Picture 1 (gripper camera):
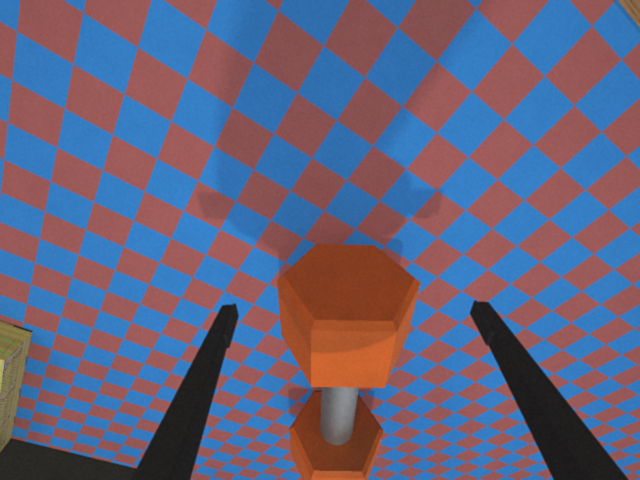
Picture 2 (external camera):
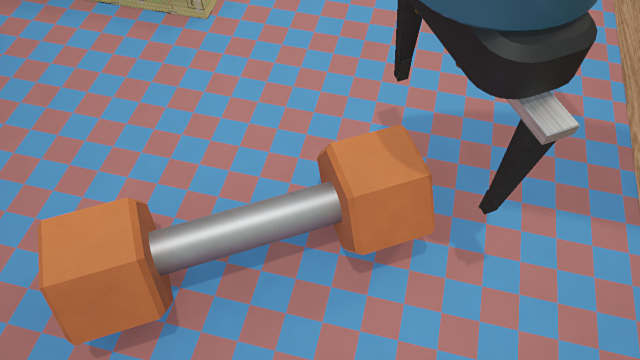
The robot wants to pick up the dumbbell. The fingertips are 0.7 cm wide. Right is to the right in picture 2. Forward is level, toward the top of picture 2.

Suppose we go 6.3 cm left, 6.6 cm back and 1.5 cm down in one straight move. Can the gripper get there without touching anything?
No.
